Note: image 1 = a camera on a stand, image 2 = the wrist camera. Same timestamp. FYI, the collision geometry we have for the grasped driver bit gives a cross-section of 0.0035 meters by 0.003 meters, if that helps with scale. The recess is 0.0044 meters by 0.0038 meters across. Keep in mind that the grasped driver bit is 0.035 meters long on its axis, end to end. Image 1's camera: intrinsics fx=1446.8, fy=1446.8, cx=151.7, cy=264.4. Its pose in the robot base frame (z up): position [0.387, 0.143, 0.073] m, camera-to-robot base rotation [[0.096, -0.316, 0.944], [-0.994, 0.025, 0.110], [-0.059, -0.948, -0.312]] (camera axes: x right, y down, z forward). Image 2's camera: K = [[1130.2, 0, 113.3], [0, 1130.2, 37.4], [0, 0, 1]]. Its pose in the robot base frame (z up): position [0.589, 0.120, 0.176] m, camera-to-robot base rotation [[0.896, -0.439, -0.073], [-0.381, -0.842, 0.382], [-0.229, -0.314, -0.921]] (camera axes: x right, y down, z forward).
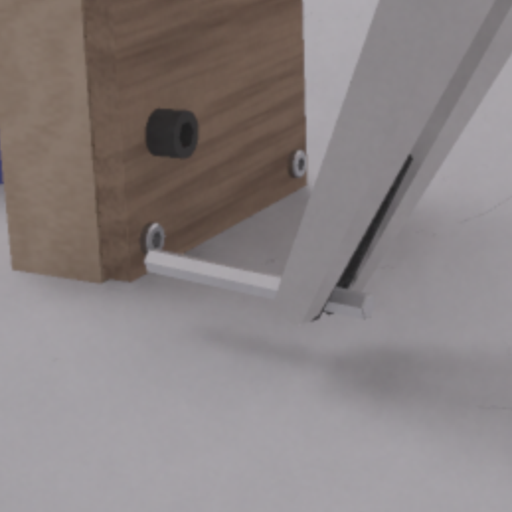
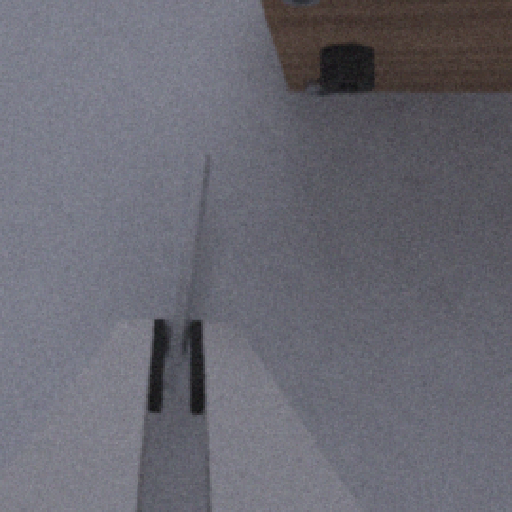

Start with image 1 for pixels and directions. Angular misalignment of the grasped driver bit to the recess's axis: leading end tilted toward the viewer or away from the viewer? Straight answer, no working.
Away
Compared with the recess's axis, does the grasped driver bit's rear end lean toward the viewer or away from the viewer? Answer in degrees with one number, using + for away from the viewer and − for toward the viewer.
-4
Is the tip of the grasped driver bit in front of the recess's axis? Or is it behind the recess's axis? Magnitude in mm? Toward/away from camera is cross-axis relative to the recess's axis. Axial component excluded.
In front, 17.3 mm
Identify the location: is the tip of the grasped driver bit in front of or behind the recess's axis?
In front
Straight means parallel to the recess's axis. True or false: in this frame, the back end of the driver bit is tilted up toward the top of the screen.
False
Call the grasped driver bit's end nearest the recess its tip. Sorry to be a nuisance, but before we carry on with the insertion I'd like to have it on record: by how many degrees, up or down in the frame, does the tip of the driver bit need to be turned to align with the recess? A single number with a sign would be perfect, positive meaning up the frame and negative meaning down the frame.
-3°
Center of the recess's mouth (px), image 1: [186, 134]
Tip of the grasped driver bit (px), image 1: [151, 260]
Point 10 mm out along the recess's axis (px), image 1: [243, 139]
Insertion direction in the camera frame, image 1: [-0.84, -0.12, 0.53]
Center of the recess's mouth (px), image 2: [347, 86]
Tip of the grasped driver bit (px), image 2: [200, 152]
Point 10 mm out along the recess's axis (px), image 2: [347, 157]
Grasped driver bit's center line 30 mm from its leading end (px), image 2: [174, 356]
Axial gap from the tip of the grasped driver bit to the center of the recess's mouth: 6.9 mm
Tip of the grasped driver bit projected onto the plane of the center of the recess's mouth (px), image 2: [202, 108]
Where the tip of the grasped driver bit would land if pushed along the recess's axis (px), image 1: [110, 254]
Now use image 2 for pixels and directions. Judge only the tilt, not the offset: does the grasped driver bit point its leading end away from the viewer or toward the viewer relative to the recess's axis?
Toward
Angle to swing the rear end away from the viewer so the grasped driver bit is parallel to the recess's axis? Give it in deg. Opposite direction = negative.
-2
